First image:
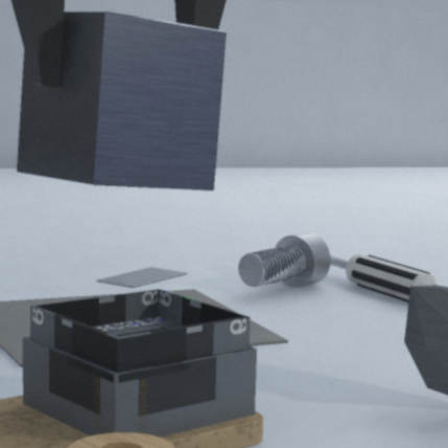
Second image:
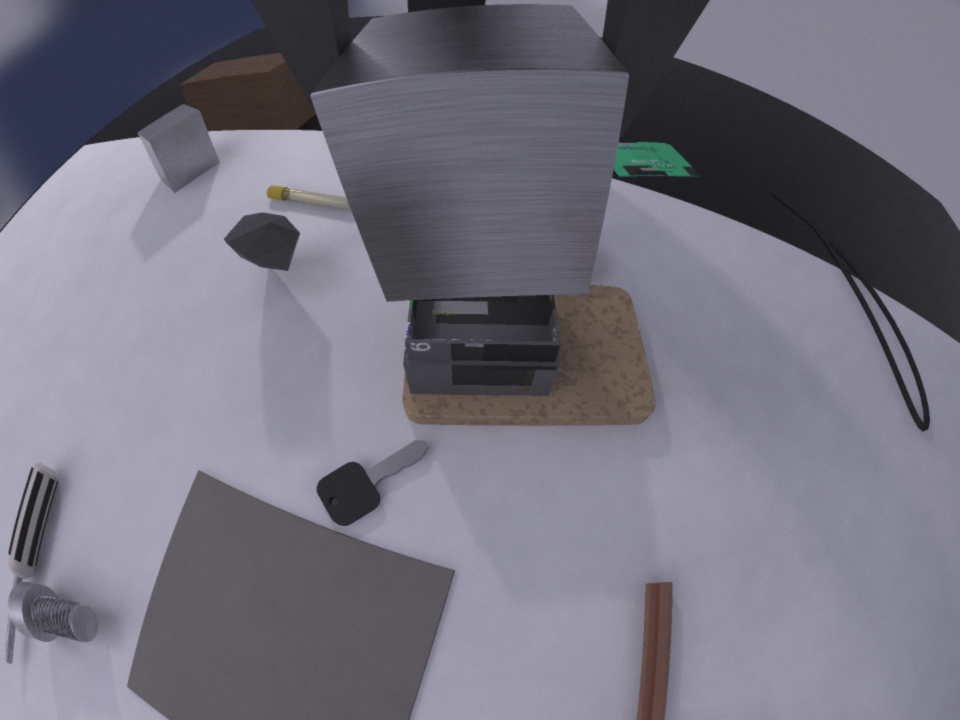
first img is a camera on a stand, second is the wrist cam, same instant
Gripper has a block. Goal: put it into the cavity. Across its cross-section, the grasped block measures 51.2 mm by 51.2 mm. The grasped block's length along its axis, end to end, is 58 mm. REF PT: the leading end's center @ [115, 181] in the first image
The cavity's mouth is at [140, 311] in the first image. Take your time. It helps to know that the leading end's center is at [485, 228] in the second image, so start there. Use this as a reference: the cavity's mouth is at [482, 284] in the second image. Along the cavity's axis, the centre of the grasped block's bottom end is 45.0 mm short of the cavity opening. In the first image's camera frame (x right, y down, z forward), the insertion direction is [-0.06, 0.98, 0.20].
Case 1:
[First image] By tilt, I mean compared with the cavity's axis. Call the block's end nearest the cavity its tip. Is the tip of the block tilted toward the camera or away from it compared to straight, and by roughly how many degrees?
Toward the camera, 5°
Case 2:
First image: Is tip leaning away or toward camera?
toward
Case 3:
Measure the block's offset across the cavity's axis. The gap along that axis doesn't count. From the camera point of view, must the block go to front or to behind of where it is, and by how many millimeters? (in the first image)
To front, 15.7 mm
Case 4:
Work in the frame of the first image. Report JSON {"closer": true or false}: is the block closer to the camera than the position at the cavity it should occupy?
{"closer": false}
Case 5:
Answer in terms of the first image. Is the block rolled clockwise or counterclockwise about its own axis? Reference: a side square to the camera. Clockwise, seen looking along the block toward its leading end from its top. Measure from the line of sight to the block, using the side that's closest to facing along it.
counterclockwise
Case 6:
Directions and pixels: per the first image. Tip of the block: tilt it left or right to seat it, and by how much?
Right by 3°
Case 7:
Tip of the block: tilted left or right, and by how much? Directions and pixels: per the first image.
Left by 3°
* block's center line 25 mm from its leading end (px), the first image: [120, 113]
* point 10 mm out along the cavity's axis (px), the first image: [141, 284]
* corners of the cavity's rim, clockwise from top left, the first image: [35, 305], [159, 289], [245, 316], [118, 336]
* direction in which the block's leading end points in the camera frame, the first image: [-0.10, 0.99, 0.11]
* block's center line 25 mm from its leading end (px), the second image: [479, 156]
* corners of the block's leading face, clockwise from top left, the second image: [408, 183], [561, 175], [587, 295], [386, 302]
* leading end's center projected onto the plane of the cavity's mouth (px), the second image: [480, 321]
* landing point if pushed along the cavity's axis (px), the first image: [114, 301]
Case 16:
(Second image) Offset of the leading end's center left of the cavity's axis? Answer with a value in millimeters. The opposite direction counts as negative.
0.1
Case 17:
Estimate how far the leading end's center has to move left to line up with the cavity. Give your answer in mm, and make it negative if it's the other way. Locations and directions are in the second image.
-0.1
